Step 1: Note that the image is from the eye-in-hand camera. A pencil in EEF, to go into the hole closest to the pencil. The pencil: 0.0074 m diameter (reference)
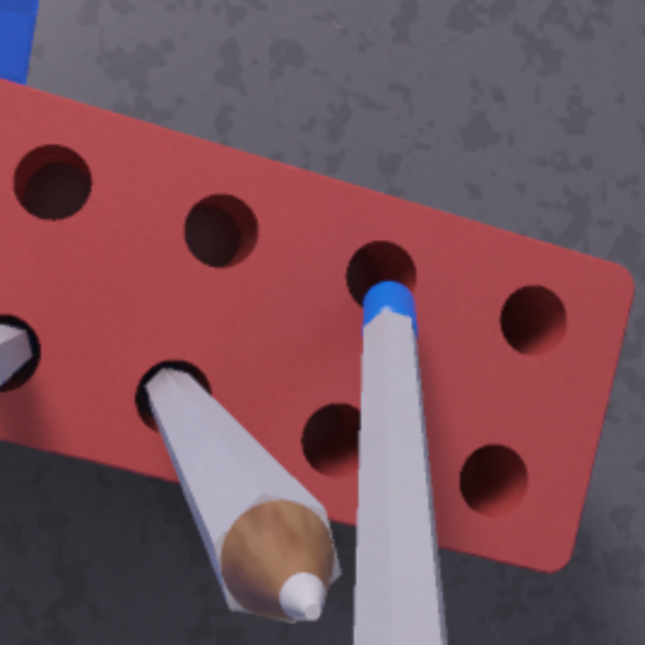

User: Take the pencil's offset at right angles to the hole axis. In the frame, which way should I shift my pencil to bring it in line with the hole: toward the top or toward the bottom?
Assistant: top
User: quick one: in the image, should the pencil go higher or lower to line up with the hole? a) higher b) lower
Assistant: a
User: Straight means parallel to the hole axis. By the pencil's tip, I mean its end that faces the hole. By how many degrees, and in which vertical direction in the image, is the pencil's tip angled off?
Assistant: 17° up
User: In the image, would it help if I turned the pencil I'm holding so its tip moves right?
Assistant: No
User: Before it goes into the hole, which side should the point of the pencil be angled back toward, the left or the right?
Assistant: It should be angled back toward the left.
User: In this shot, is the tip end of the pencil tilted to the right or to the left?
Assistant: It's tilted to the right.
